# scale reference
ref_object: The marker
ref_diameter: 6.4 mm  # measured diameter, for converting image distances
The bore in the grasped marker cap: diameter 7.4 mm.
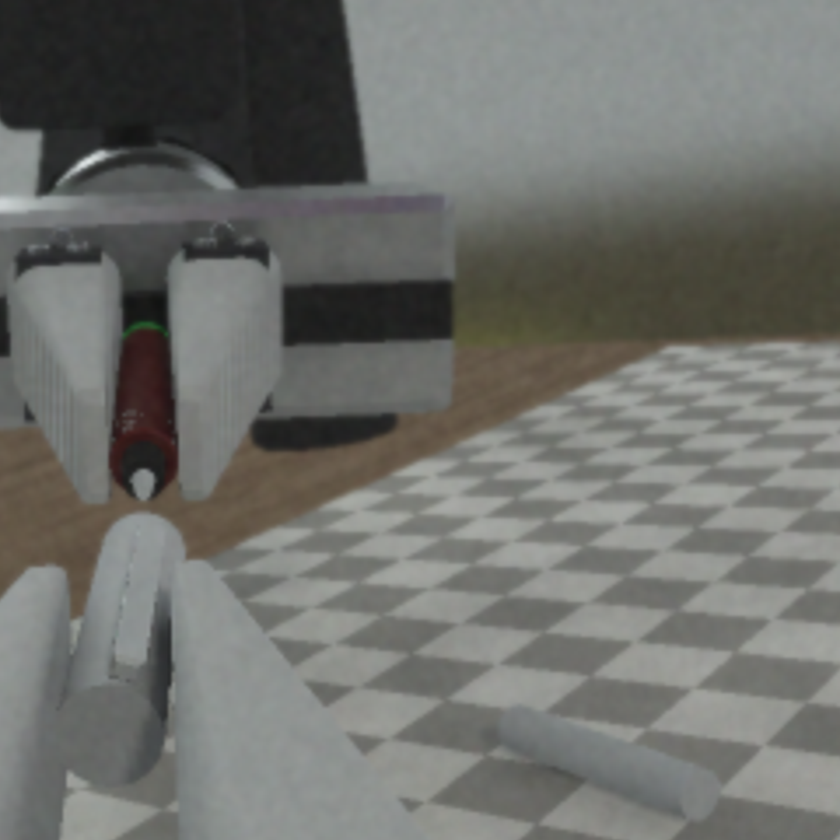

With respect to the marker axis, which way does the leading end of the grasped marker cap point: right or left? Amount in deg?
3.3° right

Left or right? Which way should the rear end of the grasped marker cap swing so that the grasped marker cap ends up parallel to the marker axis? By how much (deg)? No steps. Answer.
3.3° right

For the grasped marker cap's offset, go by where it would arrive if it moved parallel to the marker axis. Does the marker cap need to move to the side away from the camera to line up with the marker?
No

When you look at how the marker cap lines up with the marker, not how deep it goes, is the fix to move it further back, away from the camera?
No

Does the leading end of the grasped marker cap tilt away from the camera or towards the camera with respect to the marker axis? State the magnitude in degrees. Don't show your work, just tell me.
1.5° towards
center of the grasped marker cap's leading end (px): x=143, y=551
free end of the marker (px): x=143, y=493
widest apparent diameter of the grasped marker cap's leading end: 83 px
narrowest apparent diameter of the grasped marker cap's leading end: 77 px
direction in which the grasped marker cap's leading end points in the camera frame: [0.06, -0.30, 0.95]
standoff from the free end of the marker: 17 mm
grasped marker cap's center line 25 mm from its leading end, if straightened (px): x=142, y=623
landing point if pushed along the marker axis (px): x=144, y=512
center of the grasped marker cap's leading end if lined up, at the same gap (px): x=142, y=530
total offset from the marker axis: 3 mm
